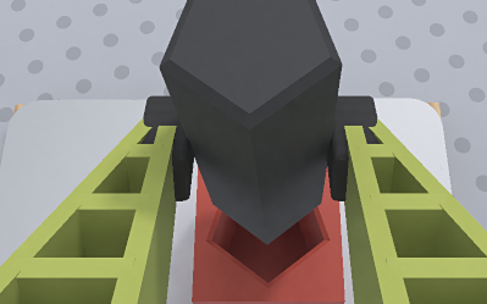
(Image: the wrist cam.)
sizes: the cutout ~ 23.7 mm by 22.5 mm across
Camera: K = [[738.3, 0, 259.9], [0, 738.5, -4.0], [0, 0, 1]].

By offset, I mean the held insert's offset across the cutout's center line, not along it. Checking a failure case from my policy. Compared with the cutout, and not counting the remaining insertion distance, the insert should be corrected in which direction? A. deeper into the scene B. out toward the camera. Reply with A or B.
B

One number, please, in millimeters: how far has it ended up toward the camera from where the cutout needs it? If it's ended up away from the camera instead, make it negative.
-3.2 mm

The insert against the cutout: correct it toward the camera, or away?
toward the camera

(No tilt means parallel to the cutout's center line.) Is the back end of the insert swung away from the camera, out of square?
No

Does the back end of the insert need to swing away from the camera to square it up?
Yes
